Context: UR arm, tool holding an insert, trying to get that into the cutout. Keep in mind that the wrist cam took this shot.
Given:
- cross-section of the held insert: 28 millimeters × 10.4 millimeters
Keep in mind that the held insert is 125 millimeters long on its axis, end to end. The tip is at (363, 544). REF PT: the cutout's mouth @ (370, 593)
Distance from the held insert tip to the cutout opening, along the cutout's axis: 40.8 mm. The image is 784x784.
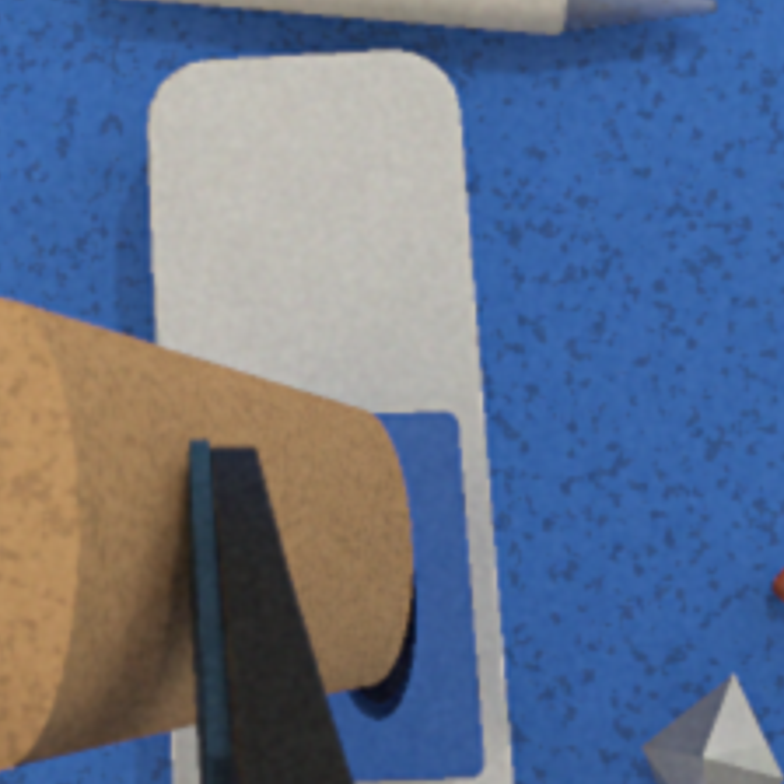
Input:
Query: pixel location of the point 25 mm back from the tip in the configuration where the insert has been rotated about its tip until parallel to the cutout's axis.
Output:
(361, 538)
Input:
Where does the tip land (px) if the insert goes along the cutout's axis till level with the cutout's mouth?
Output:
(366, 553)
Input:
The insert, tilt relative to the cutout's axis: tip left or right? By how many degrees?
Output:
9.9° right
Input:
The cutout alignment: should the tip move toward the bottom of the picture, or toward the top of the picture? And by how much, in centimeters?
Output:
0.5 cm down
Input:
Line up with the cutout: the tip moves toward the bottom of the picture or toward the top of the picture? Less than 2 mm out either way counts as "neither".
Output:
Down
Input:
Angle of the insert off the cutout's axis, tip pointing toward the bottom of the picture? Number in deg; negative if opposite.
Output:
-0.9
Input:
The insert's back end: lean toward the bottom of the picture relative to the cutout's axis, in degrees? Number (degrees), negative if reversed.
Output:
0.9
